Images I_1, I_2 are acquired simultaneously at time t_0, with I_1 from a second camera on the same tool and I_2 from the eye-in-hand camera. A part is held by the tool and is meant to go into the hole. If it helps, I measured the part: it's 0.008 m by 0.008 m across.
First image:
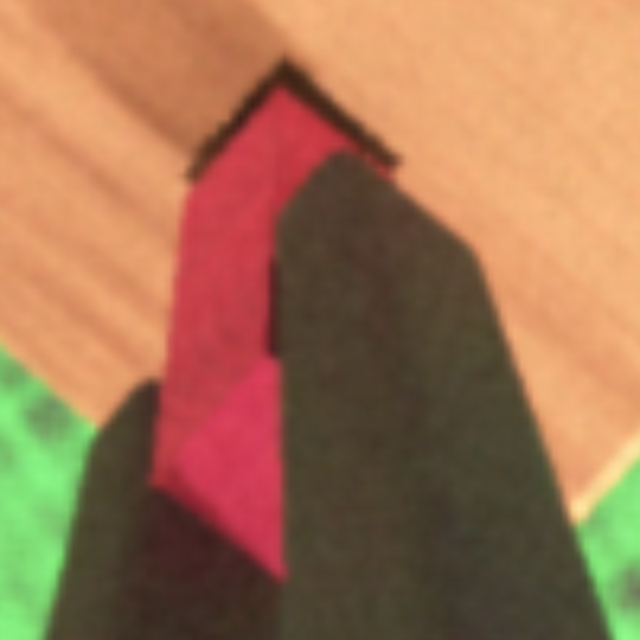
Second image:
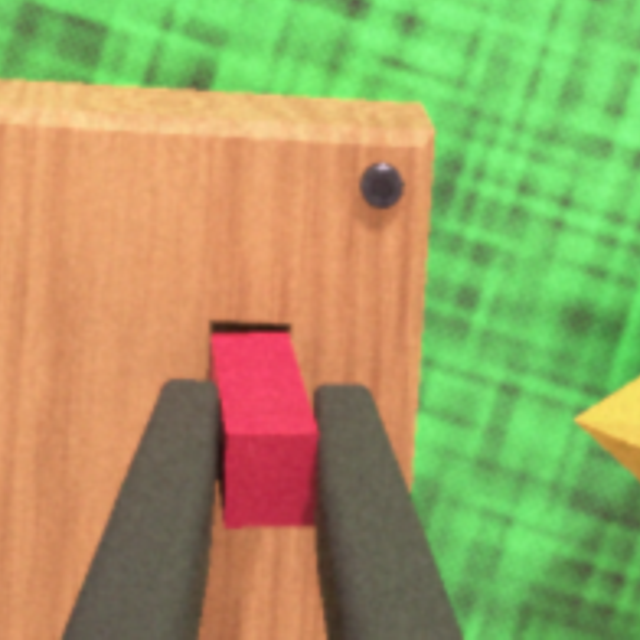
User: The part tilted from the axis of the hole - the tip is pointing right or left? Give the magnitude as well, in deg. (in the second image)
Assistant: left, 4 degrees
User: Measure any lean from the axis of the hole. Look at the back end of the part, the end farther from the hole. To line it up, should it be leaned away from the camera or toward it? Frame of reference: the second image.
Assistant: Away
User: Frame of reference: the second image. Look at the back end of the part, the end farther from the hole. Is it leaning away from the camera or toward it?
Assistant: Toward it
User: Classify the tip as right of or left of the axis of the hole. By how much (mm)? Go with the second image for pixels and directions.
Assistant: 0 mm
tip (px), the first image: [290, 188]
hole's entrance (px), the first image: [291, 166]
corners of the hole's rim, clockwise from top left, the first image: [284, 58], [400, 159], [298, 273], [181, 173]
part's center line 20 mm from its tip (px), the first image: [280, 413]
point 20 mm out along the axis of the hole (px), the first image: [288, 350]
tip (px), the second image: [249, 373]
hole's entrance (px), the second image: [248, 363]
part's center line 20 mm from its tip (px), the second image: [266, 458]
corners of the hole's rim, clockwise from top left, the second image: [211, 321], [290, 325], [285, 404], [206, 400]
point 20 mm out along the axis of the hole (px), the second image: [249, 453]
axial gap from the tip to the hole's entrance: 3 mm
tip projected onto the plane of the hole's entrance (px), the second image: [249, 362]
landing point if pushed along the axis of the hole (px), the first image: [290, 167]
